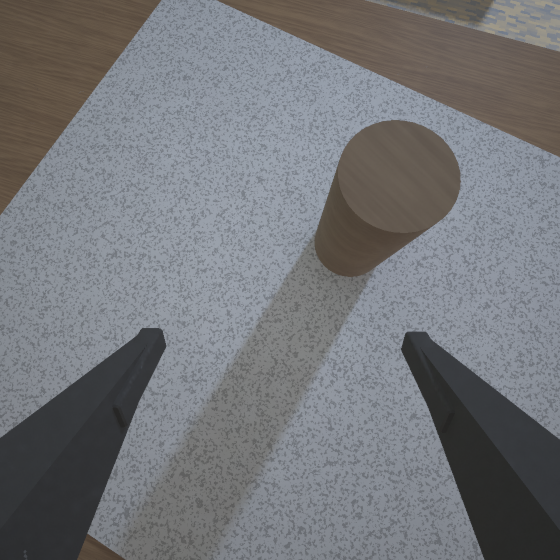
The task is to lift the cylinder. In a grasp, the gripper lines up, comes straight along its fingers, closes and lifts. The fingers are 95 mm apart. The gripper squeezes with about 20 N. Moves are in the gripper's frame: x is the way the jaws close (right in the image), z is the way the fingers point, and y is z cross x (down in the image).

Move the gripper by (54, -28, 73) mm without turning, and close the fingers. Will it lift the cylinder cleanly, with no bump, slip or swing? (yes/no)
yes

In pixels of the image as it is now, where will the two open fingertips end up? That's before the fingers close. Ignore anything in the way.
(296, 213) and (466, 215)
